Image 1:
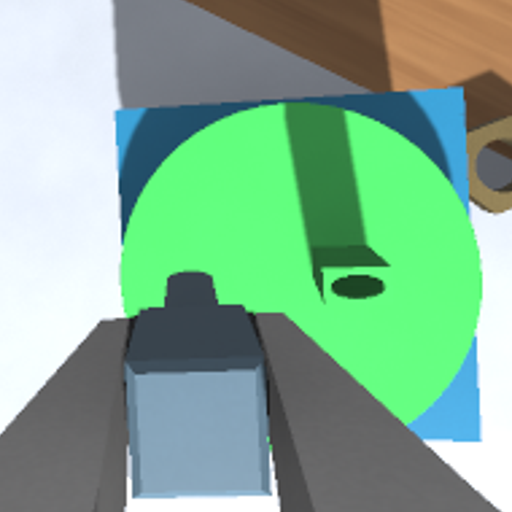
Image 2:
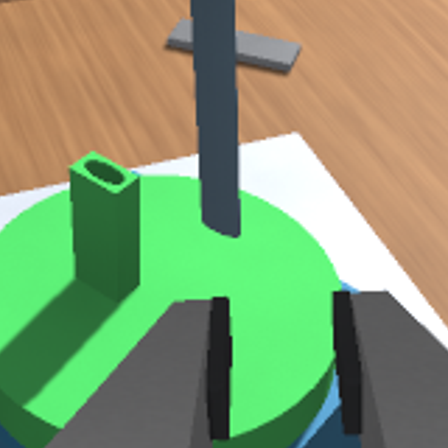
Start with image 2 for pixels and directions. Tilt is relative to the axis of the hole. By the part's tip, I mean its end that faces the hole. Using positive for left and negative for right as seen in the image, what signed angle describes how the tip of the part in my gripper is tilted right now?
-4°

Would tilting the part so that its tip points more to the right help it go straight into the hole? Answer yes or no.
no

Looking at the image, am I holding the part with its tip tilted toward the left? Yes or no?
No

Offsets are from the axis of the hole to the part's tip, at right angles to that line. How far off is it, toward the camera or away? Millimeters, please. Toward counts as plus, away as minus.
+24 mm

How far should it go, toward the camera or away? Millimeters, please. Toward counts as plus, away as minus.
-24 mm

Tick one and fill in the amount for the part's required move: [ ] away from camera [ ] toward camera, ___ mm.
Away from camera, 24 mm

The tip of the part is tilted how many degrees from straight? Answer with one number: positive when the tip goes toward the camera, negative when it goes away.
+4°

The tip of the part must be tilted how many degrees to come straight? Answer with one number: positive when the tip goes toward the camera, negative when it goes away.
-4°

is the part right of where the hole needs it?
yes

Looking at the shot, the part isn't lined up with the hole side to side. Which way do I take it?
Left

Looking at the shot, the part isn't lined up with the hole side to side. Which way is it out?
Right
